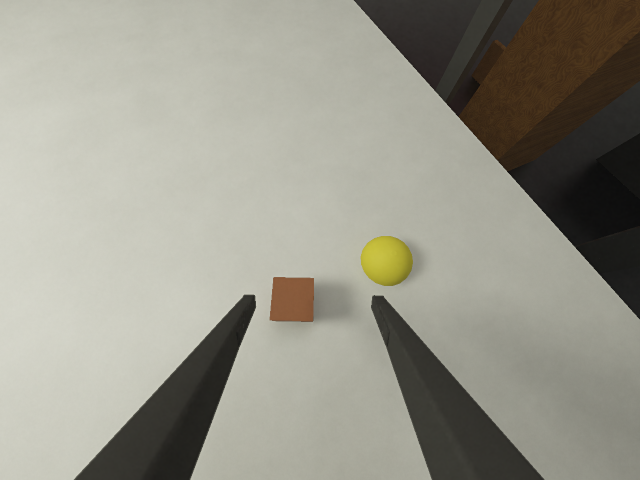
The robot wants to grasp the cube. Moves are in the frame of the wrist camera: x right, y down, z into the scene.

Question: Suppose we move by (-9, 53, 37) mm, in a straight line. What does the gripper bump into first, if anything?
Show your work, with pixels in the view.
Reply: Path of the gripper's tip: (314, 301) to (301, 363)
Height above the table: 62 mm to 8 mm
Nothing is in the way.
Answer: Nothing

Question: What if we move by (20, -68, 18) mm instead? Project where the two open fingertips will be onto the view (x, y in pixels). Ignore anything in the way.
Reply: (297, 179) and (397, 180)

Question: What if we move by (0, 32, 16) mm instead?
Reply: (263, 348) and (365, 348)
